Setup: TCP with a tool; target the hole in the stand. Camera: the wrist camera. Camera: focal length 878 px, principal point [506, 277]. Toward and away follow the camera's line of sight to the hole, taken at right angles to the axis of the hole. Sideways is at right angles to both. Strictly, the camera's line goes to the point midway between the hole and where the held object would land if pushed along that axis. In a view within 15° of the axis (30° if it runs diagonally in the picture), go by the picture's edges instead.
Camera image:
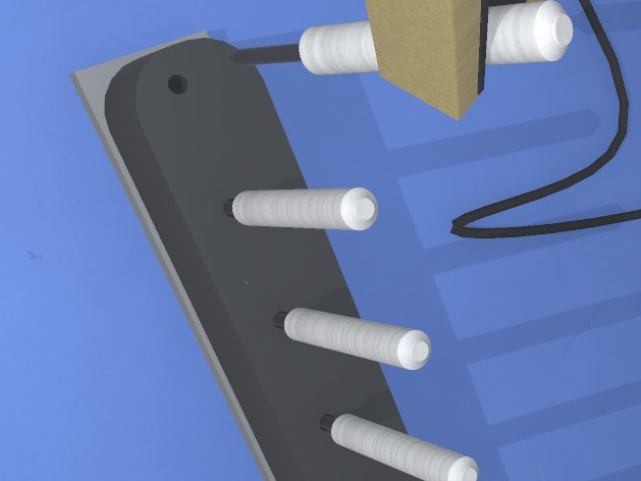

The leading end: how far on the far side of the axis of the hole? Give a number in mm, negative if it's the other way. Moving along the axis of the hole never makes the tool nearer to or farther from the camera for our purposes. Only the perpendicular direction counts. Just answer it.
-3.7
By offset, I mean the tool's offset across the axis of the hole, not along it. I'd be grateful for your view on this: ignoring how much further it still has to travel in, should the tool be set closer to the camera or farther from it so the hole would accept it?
farther
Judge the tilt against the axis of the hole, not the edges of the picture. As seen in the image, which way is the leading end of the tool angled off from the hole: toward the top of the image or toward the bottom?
top
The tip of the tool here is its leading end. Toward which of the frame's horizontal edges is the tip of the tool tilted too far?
Toward the top edge
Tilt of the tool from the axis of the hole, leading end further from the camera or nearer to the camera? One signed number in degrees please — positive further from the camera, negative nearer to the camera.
-9.1
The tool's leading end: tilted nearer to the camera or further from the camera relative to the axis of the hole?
Nearer
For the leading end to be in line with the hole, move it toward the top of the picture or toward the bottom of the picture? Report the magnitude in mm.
1.8 mm down
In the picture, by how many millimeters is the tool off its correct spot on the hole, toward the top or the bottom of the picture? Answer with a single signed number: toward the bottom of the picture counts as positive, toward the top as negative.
-1.8 mm
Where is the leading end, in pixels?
[227, 58]
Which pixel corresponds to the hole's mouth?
[177, 84]
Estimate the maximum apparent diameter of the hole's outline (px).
21
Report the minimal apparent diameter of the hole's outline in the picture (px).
19
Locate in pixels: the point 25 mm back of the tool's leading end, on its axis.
[324, 50]
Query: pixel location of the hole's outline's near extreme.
[168, 87]
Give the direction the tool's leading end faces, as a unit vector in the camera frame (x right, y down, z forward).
[-0.77, -0.11, 0.62]
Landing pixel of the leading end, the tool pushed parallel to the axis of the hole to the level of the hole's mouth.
[156, 80]
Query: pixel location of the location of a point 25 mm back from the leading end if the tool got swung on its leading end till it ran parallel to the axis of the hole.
[296, 36]
